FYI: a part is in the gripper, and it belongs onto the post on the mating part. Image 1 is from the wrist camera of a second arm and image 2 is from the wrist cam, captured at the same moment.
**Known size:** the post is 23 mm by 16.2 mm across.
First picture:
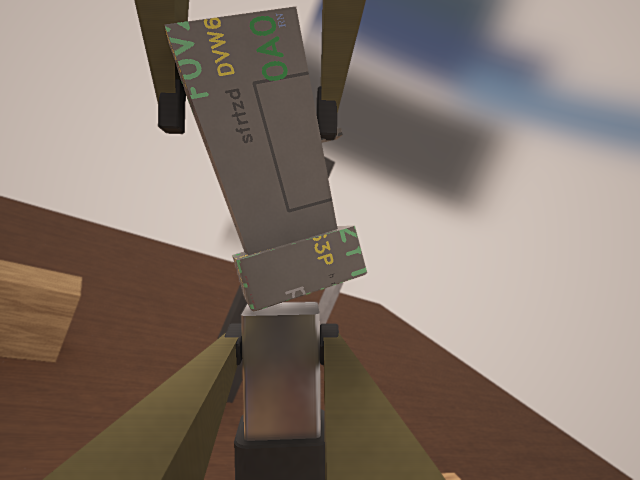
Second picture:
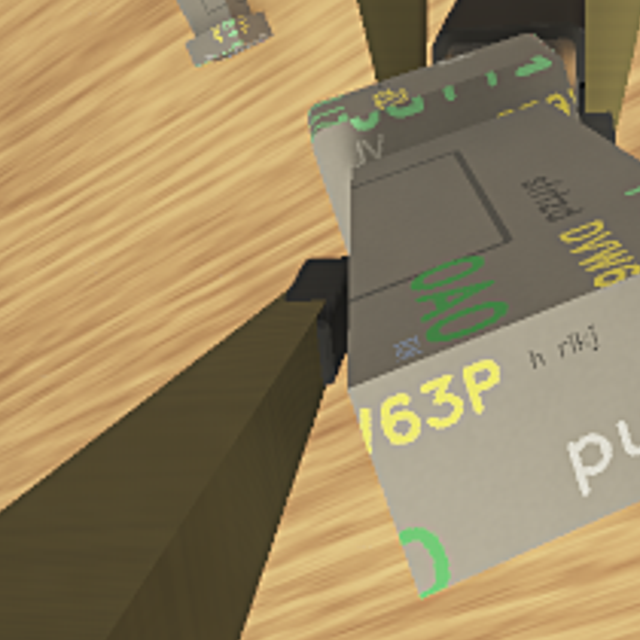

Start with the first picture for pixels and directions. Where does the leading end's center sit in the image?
(302, 285)
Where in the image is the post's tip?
(281, 308)
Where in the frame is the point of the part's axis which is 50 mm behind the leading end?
(256, 124)
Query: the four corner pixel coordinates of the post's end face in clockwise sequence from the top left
(247, 303), (317, 301), (319, 314), (240, 316)
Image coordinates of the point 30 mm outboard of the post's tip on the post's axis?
(280, 211)
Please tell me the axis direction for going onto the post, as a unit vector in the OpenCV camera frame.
[0.01, 1.00, 0.07]
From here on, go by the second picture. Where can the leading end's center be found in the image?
(450, 155)
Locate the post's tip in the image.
(499, 149)
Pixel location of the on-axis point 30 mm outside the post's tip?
(484, 224)
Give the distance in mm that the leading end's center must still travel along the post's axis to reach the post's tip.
7.3 mm
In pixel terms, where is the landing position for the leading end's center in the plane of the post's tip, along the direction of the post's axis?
(455, 139)
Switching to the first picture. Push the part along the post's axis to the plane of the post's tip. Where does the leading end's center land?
(302, 309)
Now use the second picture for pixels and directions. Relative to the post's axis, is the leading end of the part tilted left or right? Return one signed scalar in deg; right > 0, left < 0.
-14
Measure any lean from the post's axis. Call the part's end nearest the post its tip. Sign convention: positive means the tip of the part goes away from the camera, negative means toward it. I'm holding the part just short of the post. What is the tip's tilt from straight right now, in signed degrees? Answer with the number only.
5
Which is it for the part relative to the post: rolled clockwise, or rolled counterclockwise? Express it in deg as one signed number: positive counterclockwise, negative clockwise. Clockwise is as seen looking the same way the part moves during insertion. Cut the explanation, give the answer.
13
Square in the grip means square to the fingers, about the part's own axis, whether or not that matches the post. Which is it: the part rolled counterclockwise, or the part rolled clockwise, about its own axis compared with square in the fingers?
counterclockwise
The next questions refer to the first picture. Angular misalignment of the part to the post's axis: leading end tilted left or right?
right
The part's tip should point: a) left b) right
a
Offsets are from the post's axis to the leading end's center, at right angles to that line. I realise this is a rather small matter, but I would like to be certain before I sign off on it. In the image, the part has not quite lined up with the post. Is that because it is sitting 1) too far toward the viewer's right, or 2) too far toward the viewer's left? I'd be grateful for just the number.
1
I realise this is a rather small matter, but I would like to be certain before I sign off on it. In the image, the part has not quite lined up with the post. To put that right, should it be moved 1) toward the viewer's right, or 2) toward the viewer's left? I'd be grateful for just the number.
2
